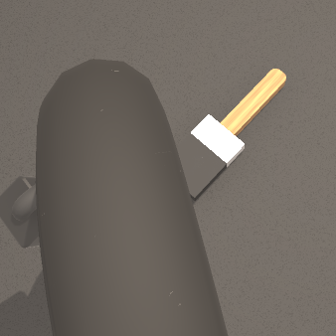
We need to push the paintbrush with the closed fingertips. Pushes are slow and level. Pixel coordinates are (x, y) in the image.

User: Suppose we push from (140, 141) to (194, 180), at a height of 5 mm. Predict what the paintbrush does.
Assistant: It slides, and turns counterclockwise by about 25° (seen from above).
